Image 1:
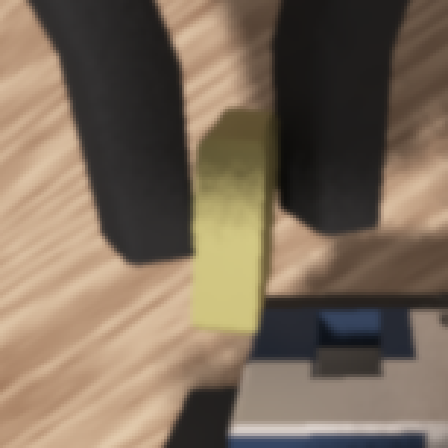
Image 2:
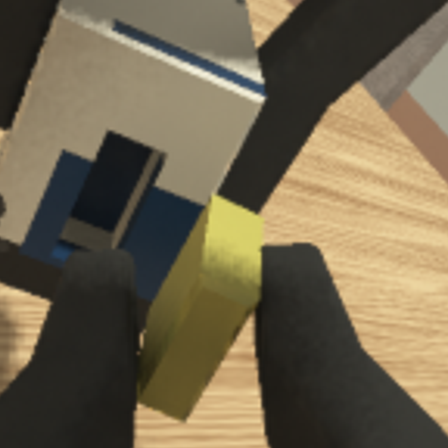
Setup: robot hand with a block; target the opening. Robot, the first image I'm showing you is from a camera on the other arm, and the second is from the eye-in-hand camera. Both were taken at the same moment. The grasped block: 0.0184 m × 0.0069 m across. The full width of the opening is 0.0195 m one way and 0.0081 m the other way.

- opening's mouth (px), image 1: (347, 342)
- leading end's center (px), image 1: (234, 304)
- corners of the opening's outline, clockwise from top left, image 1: (316, 312), (378, 311), (383, 377), (310, 378)
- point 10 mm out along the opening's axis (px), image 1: (345, 263)
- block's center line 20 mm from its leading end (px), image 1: (241, 132)
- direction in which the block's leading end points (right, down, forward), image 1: [-0.10, 0.90, 0.42]
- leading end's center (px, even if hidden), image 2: (205, 261)
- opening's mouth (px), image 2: (108, 206)
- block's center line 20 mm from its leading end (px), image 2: (192, 350)
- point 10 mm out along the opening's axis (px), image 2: (103, 246)
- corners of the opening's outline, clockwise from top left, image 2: (107, 129), (168, 154), (109, 277), (51, 255)
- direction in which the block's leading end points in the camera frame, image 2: [0.06, -0.49, 0.87]
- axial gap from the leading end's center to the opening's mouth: 5 mm
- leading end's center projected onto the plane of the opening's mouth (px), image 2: (204, 240)
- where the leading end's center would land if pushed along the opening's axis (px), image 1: (237, 345)
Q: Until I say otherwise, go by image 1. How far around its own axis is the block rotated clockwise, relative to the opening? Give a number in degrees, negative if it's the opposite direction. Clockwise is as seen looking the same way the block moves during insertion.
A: 1
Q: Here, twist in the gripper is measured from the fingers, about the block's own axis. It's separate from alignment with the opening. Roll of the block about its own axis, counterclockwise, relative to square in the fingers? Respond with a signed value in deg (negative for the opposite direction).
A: -27
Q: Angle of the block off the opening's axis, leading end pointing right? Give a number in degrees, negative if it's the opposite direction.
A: -6
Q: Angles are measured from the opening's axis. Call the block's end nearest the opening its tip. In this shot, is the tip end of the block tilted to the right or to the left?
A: It's tilted to the left.
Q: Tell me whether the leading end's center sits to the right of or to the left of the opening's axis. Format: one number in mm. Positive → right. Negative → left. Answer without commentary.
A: -13
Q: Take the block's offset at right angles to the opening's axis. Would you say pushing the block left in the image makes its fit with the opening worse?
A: Yes
